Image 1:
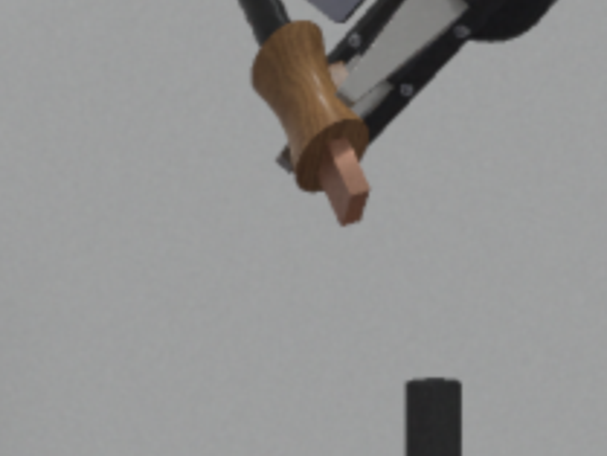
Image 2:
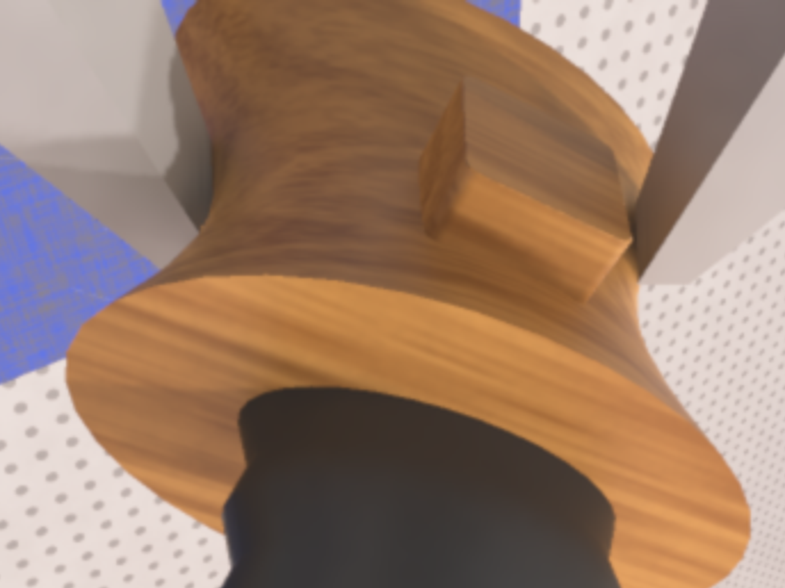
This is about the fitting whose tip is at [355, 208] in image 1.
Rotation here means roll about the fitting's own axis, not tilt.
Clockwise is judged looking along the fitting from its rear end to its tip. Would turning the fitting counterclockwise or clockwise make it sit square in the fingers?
Counterclockwise

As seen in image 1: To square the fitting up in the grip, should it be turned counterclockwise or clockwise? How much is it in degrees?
Clockwise, 27°

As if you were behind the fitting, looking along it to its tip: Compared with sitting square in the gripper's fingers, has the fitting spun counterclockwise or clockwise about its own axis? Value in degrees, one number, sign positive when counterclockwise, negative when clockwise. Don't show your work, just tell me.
-27

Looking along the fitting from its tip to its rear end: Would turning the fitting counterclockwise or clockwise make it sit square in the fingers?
Clockwise
